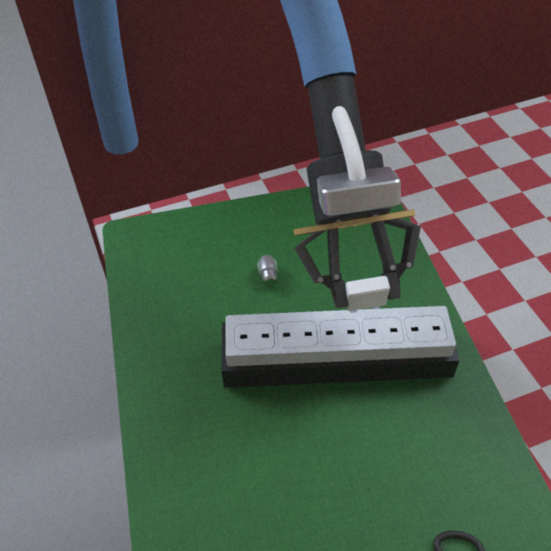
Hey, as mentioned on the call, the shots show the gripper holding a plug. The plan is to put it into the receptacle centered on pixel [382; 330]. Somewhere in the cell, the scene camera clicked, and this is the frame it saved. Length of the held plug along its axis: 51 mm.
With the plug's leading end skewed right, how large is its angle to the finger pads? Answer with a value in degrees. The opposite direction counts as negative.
0.0
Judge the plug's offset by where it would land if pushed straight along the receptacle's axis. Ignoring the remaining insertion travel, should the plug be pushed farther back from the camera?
Yes.
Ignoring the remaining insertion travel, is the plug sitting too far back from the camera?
No.
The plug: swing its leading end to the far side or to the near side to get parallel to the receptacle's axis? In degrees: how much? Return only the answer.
near side, 12.3°
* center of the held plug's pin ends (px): [364, 309]
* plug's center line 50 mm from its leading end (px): [367, 285]
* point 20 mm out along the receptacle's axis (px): [385, 318]
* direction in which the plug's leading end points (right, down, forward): [0.05, 0.47, 0.88]
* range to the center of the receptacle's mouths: 69.0 cm
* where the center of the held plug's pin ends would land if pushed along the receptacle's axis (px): [361, 331]
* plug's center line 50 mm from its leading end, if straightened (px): [369, 276]
